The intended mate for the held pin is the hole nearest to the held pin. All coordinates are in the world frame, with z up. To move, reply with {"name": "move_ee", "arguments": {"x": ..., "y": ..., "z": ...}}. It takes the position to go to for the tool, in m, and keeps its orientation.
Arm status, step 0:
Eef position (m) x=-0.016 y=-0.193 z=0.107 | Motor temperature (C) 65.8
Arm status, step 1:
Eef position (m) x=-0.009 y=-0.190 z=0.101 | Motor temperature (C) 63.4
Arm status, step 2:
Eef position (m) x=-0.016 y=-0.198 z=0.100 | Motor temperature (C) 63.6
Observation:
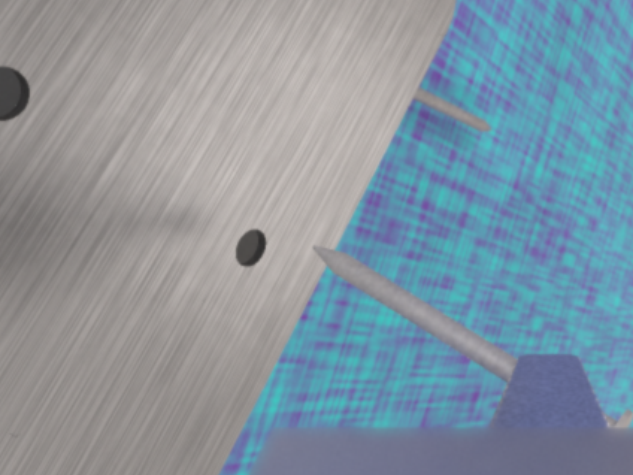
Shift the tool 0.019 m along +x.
{"name": "move_ee", "arguments": {"x": 0.003, "y": -0.198, "z": 0.100}}
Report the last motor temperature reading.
63.6 C
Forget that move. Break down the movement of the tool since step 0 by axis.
x=0.000 y=-0.005 z=-0.007
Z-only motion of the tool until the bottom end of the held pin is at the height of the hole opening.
{"name": "move_ee", "arguments": {"x": -0.016, "y": -0.198, "z": 0.088}}
